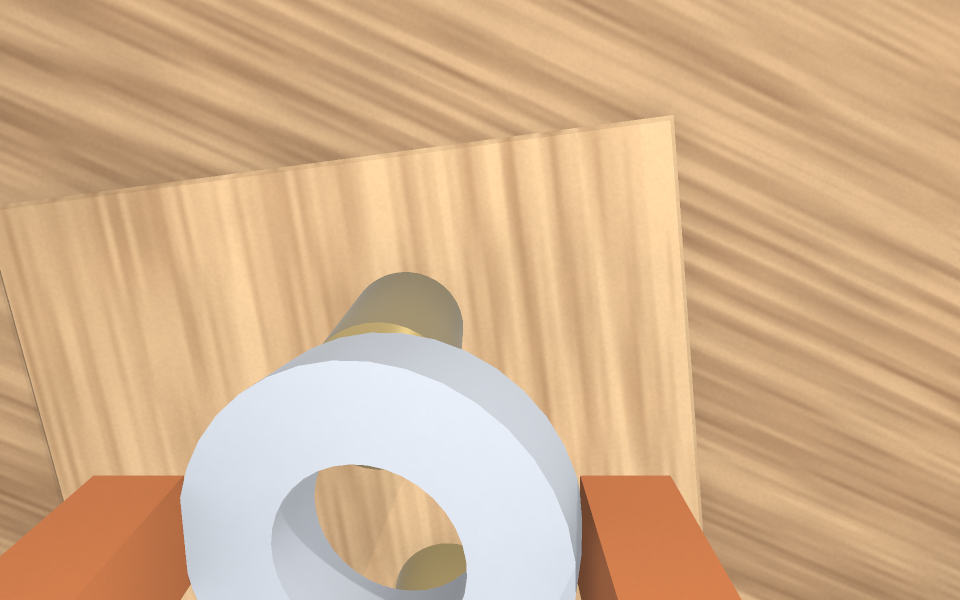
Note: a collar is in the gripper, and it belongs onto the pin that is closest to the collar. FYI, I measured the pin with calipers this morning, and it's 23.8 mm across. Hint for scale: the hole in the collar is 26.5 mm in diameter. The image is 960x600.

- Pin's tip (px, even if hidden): x=377, y=402
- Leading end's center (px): x=399, y=509
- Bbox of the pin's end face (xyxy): [312, 339, 443, 463]
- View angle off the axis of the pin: 22°
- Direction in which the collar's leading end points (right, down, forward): [0.21, -0.21, 0.95]
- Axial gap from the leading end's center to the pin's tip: 6.6 mm
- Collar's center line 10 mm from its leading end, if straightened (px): x=391, y=546
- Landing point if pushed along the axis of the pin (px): x=403, y=487
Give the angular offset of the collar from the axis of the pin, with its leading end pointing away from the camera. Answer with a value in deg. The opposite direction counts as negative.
-4
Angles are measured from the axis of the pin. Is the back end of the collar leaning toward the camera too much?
No
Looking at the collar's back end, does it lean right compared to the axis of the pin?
No
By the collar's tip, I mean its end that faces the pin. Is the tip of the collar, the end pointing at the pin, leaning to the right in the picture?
Yes
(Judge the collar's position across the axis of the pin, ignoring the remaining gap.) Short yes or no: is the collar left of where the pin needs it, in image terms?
No
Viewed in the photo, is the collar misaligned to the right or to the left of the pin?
Right
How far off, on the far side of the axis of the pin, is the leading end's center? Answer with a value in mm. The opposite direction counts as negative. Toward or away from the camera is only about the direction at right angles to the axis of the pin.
12.4
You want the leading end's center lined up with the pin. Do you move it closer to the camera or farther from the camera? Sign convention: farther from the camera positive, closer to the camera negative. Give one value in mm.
-12.4
